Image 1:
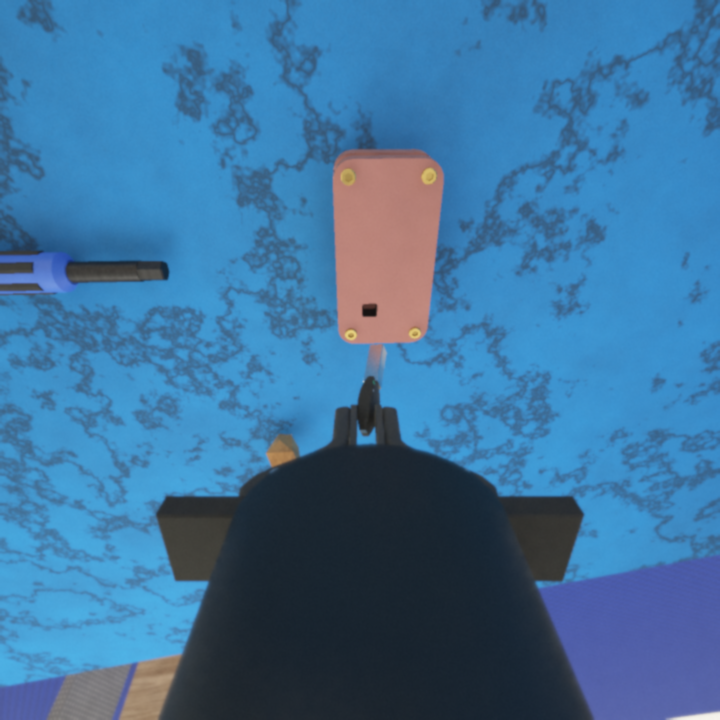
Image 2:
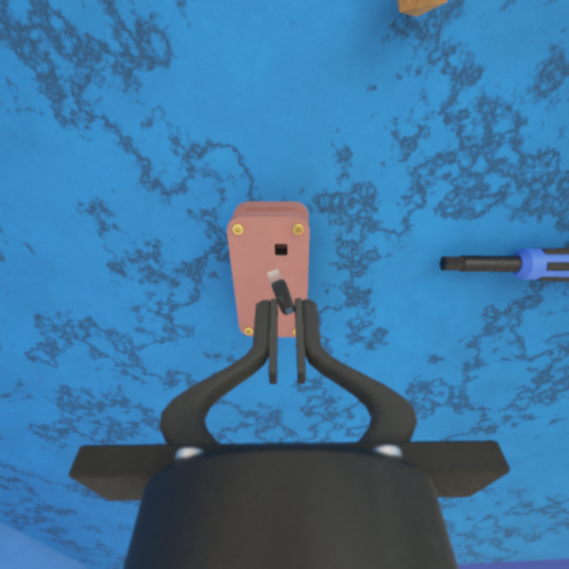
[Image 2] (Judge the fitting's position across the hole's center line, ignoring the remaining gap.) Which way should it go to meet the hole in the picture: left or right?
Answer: Right

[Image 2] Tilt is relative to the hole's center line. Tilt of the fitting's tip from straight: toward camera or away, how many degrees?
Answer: Away, 18°

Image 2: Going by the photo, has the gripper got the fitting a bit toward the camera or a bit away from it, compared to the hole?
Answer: A bit toward the camera, 1.5 mm.

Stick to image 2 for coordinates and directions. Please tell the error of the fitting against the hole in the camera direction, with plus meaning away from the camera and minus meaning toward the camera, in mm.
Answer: -1.5 mm

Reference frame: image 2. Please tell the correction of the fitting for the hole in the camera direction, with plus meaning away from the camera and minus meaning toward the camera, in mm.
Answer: +1.5 mm

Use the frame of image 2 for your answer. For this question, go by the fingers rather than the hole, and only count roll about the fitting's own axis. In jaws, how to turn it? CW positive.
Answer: +18°

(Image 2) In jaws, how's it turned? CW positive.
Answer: -18°

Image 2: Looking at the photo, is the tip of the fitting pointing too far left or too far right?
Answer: It's pointing too far left.

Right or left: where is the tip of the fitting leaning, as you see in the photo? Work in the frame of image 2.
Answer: left

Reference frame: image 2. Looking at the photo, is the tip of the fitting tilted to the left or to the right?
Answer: To the left.

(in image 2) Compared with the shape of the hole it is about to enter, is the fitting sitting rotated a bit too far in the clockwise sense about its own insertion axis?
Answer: No

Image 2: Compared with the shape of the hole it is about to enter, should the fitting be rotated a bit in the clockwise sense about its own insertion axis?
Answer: Yes
